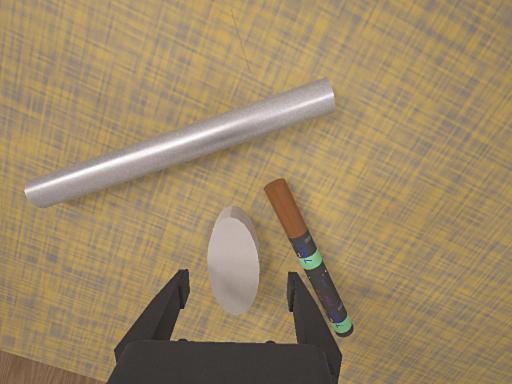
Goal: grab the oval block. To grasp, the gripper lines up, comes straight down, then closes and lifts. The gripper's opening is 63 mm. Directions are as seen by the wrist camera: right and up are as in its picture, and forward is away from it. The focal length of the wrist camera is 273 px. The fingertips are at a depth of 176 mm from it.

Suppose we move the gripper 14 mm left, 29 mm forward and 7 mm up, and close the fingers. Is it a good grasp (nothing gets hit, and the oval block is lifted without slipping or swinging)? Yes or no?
Yes
